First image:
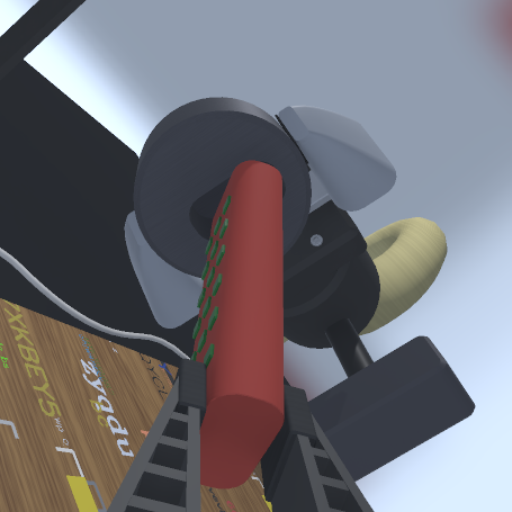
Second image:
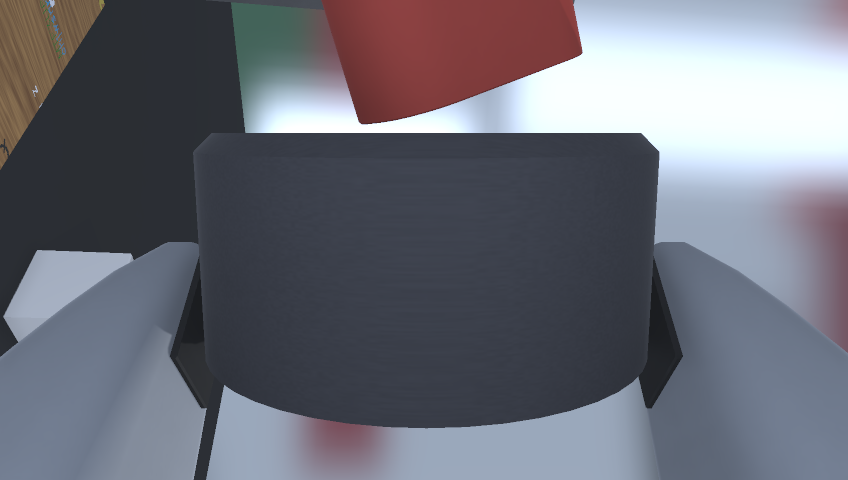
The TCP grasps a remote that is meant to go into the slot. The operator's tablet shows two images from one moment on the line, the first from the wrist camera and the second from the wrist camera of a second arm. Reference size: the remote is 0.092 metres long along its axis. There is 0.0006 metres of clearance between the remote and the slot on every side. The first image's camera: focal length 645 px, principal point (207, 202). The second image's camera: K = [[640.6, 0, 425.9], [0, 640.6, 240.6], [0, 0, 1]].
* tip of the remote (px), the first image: (246, 203)
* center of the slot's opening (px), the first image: (237, 202)
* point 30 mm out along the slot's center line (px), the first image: (247, 234)
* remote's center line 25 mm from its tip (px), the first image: (242, 250)
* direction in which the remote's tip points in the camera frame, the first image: [0.09, -0.56, 0.82]
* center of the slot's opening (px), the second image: (453, 132)
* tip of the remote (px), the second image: (475, 86)
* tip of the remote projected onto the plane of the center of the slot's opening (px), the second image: (474, 132)
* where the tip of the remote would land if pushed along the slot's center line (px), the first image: (244, 197)
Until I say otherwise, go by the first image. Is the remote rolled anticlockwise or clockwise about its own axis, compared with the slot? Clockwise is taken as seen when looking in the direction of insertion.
anticlockwise
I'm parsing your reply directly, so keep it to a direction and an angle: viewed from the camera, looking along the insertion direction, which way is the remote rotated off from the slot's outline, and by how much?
counterclockwise 37°
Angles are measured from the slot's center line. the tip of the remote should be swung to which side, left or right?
left
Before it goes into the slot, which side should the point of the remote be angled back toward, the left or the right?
It should be angled back toward the left.
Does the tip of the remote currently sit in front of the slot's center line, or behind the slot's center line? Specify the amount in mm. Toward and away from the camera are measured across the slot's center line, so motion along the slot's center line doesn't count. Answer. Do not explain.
in front, 0.7 mm
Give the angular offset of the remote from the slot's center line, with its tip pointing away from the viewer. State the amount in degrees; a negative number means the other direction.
-12
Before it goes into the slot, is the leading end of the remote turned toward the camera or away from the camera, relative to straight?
toward
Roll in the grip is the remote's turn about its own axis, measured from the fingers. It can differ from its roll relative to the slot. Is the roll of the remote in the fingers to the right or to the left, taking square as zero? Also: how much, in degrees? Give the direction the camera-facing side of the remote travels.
right, 3°
